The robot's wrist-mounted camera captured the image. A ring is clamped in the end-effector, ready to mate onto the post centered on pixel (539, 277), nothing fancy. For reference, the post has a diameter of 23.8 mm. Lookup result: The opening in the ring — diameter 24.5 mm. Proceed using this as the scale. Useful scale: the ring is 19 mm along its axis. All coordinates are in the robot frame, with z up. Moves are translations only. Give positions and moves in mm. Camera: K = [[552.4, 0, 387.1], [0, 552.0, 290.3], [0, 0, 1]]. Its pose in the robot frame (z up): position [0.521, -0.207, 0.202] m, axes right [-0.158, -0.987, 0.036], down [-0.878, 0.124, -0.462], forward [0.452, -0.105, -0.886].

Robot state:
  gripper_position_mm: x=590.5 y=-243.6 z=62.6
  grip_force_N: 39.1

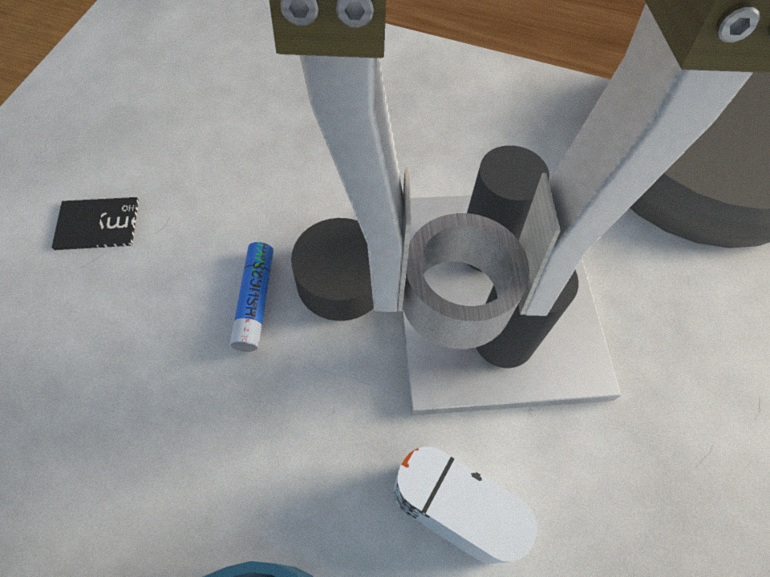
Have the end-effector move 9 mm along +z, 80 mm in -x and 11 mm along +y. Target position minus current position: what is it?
x=-80.0 y=11.0 z=9.0
